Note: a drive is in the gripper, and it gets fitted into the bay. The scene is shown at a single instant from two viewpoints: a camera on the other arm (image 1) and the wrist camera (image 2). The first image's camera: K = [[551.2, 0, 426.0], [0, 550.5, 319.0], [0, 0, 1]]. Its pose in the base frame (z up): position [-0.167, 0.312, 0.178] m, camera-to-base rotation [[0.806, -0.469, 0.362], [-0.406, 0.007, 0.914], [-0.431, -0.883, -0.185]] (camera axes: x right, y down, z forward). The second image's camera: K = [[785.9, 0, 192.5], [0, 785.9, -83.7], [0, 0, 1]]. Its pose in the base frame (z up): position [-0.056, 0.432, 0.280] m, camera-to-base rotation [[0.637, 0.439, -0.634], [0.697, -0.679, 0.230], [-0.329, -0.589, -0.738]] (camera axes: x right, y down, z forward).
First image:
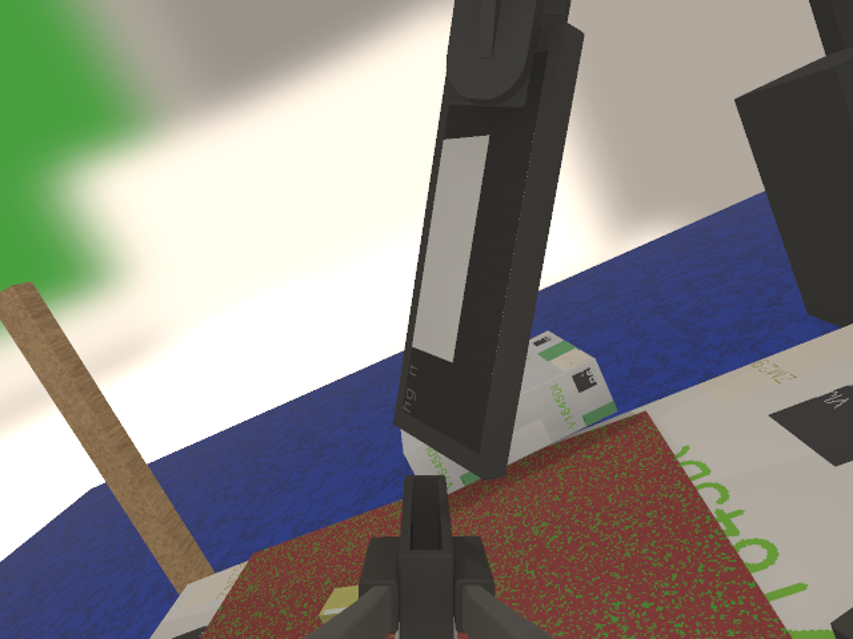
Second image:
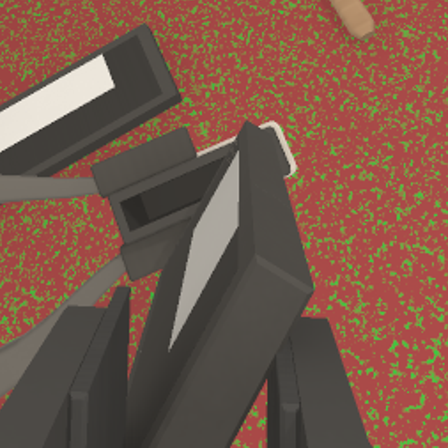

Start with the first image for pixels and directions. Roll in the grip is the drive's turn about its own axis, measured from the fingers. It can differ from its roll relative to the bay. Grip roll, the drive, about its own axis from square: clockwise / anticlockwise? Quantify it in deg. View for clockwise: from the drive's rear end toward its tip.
28 degrees clockwise
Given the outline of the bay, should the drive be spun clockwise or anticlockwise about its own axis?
clockwise
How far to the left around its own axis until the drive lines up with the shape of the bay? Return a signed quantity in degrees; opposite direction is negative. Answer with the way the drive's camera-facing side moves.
37
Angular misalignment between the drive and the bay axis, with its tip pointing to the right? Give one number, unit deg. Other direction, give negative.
-9
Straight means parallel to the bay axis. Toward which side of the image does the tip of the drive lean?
Left
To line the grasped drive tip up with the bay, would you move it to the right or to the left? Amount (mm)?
4.4 mm left
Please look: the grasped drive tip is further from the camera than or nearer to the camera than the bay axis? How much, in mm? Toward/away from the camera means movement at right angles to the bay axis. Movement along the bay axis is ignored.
3.9 mm further
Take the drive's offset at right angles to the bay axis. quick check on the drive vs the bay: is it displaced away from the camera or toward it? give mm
away from the camera, 3.9 mm
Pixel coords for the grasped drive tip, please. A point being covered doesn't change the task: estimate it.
(443, 449)
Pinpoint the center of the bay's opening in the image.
(425, 508)
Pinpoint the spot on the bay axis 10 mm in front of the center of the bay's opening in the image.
(425, 468)
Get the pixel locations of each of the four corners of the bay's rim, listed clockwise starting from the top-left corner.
(412, 477), (437, 477), (442, 549), (409, 549)
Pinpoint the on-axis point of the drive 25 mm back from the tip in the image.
(460, 348)
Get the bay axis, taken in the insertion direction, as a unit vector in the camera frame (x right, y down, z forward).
[0.00, 0.99, 0.12]
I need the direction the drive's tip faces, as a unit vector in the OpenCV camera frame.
[-0.15, 0.98, 0.13]
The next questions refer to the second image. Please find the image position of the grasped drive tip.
(216, 202)
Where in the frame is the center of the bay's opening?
(198, 184)
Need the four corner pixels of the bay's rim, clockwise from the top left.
(119, 202), (266, 138), (278, 167), (130, 232)
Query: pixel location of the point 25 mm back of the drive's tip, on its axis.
(212, 236)
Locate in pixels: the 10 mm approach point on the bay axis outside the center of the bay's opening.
(193, 187)
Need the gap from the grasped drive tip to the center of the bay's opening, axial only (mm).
13.3
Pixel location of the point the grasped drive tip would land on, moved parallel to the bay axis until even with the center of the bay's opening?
(221, 197)
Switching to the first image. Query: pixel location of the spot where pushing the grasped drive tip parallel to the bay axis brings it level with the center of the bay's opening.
(443, 501)
